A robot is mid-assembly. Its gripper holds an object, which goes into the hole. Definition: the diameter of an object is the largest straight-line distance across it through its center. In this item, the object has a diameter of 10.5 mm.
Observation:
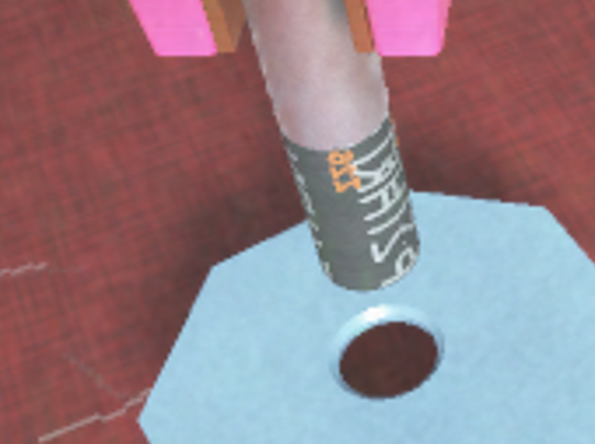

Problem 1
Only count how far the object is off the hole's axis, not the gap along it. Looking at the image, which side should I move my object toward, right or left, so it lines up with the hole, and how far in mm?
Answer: Left, 1 mm

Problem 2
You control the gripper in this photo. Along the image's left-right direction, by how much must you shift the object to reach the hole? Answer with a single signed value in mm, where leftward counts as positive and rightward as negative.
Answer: +1 mm

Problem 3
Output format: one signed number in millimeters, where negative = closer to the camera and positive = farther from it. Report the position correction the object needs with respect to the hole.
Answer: -3

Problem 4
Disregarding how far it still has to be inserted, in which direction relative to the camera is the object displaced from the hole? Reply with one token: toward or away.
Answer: away

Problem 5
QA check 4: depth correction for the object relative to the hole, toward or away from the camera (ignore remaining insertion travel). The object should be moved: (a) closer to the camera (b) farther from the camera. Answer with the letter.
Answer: a
